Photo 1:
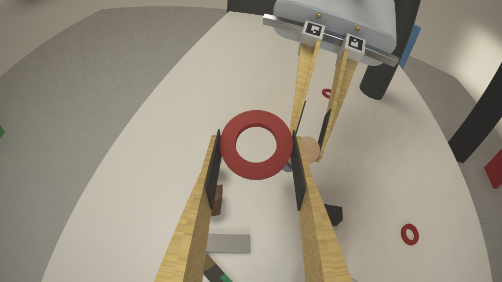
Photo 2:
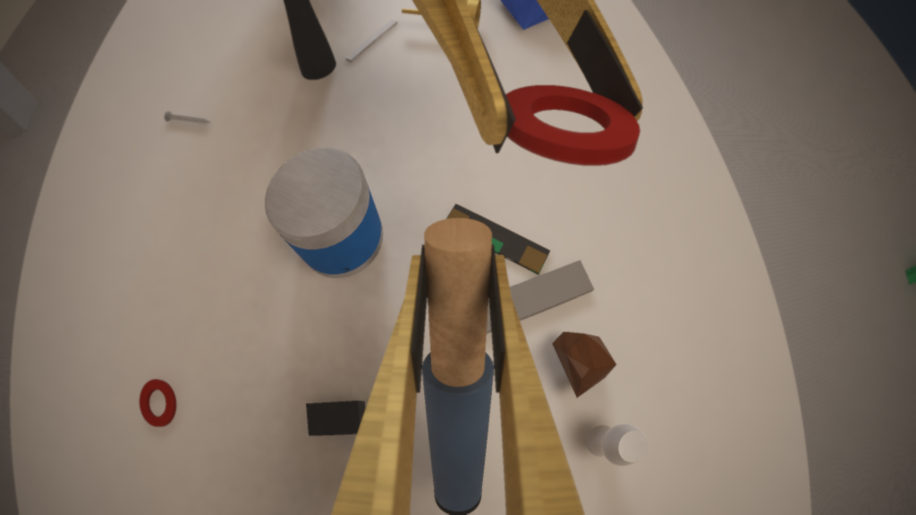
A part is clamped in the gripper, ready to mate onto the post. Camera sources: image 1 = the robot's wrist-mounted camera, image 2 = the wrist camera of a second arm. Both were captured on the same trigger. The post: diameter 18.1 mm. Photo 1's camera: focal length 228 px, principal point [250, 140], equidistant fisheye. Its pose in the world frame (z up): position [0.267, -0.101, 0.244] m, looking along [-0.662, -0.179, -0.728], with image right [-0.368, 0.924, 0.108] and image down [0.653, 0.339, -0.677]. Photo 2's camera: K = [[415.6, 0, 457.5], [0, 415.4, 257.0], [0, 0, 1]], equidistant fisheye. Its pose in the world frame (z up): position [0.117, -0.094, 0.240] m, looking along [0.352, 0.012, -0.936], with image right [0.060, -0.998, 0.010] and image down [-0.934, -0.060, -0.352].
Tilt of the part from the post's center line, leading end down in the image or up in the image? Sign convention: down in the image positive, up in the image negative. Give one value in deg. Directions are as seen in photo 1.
+12.5

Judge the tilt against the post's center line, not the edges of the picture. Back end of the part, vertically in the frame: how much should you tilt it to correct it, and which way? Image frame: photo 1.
12.5°, down

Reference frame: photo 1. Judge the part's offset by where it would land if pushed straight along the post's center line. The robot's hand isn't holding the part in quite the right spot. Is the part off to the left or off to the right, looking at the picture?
It's off to the left.

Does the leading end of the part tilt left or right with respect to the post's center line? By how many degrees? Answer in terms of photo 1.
left, 3.0 degrees

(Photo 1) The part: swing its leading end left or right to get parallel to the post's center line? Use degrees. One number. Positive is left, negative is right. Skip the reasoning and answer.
-3.0

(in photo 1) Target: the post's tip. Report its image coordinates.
[306, 150]

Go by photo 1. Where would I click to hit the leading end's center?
[256, 145]

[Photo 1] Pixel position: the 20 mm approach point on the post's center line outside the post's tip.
[311, 146]

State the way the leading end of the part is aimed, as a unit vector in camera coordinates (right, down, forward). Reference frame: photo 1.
[0.04, 0.36, 0.93]

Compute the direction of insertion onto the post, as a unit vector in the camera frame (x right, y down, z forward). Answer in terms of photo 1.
[0.09, 0.15, 0.99]

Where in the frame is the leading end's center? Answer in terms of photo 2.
[568, 127]

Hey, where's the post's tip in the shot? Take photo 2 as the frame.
[458, 233]

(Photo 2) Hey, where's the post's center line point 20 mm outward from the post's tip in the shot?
[458, 162]

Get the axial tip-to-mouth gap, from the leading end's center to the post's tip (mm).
27.1 mm

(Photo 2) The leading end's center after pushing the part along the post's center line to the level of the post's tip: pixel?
[557, 217]

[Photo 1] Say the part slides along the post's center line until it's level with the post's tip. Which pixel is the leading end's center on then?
[259, 150]
